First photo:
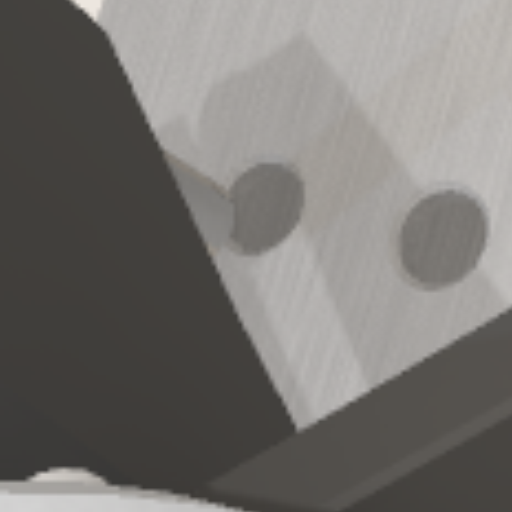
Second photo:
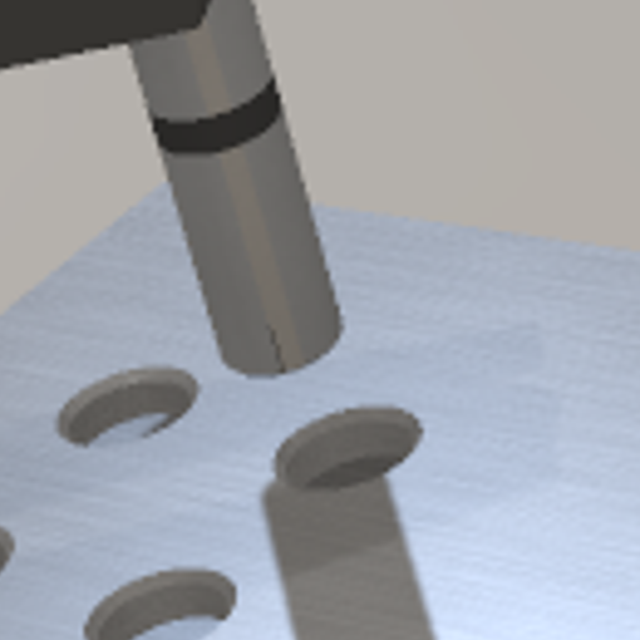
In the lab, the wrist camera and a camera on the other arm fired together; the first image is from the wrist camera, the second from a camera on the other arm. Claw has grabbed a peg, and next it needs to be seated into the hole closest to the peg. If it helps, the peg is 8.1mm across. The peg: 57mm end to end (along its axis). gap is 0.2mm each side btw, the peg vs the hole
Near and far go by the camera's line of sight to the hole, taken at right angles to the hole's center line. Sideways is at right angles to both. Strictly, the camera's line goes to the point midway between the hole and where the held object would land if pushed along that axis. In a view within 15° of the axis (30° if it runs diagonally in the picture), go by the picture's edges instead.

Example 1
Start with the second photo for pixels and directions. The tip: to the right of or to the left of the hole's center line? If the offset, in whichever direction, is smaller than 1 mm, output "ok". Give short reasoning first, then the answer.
Tip at (283,344), hole at (347,447)
Gap along the axis ≈ 6.4 mm
Pushed straight in, it lands at (308,430)
Its miss has a component of 32.6 px to the left
Scale that way ≈ 15.58 px/mm
Offset = 32.6 / 15.58 = 2.1 mm
Answer: Left
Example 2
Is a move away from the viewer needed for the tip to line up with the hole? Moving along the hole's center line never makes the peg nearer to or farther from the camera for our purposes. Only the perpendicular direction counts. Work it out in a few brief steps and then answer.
The second photo: tip at (283,344), hole at (347,447)
The first photo: tip at (197,224), hole at (258,204)
Let g be the gap along the axis, d the offset away from the second photo's camera, and s the offset to the right in the second photo
s ≈ -2.1 mm
In the second photo it looks 7.4 mm out along the axis: 0.87 g + 0.49 d = 7.4
In the first photo it looks 4.3 mm across the axis (down is positive): 0.89 d - 0.46 s = 4.3
Solving: g = 6.4 mm, d = 3.7 mm
Answer: No
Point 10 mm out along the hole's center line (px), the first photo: (198,169)
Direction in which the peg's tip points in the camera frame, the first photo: [0.58, 0.36, 0.73]
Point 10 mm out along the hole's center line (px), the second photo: (308,313)
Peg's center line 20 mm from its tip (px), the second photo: (204,70)
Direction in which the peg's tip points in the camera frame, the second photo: [0.27, 0.76, 0.59]
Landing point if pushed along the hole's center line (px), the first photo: (236,245)
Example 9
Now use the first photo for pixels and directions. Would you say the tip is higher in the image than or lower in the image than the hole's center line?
Lower
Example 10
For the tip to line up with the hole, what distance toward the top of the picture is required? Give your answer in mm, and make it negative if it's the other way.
4.3
